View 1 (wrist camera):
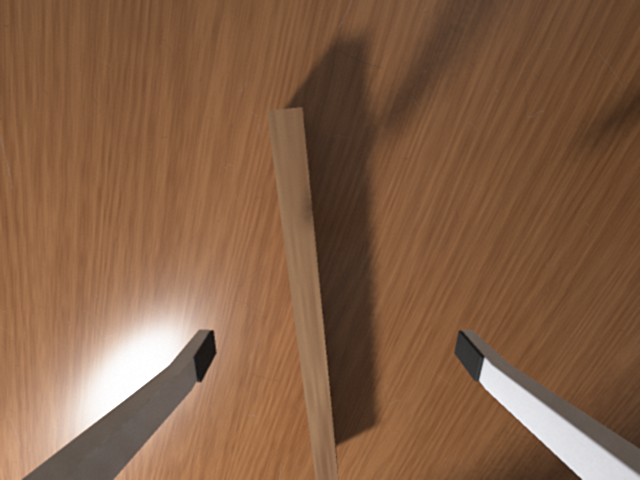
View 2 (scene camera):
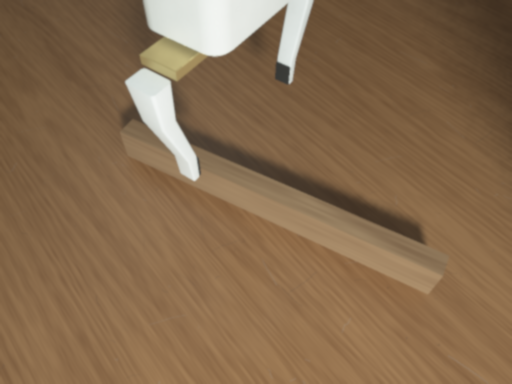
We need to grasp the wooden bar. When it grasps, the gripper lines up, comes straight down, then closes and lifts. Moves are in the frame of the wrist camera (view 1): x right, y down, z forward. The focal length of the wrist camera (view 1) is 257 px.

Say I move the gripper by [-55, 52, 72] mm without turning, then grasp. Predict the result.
A finger hits the wooden bar on the way in.

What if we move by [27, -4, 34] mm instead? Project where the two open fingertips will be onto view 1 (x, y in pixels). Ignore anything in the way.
[289, 309] and [472, 310]

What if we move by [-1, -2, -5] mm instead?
[209, 340] and [460, 341]

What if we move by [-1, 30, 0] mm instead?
[212, 412] and [452, 411]

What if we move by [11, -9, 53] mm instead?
[267, 293] and [429, 294]
